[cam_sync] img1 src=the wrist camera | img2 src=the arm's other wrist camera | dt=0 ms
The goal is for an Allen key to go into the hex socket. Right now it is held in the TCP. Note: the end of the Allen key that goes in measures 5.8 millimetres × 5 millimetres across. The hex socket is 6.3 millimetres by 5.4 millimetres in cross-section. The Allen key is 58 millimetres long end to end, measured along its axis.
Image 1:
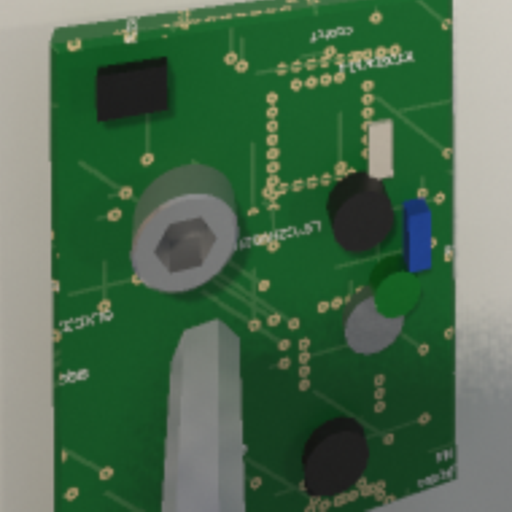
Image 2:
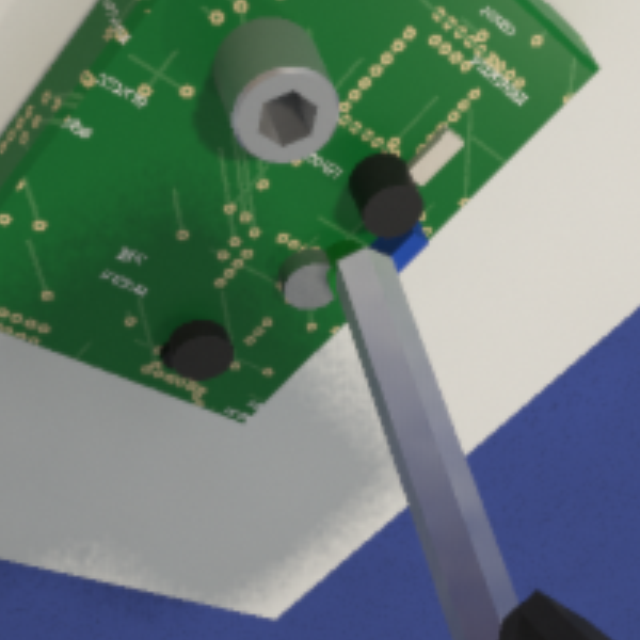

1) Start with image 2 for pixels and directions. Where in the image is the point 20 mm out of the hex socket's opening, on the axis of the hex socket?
[347, 263]
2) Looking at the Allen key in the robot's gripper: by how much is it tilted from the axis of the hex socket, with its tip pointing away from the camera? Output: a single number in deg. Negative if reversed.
1
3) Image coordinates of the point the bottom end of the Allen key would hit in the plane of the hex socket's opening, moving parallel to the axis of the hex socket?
[301, 123]
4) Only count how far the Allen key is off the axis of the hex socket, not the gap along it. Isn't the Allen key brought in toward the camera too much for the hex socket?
No
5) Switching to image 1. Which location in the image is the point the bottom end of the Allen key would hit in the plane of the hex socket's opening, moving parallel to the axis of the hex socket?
[200, 238]
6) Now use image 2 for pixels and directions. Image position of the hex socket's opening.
[287, 119]
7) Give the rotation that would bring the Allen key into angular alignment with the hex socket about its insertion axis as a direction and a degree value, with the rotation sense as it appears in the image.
clockwise 7 deg
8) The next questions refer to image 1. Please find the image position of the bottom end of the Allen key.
[205, 347]
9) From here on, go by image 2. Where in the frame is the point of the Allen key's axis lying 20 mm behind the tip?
[422, 440]
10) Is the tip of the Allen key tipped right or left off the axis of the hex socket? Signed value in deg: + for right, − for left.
3
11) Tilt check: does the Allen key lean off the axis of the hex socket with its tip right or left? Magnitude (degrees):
right, 3°
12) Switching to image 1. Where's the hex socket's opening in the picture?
[185, 245]
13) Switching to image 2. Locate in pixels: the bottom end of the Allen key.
[362, 269]
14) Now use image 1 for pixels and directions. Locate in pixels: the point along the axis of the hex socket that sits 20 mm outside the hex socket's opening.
[188, 354]
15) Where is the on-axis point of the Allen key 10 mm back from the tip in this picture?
[204, 423]
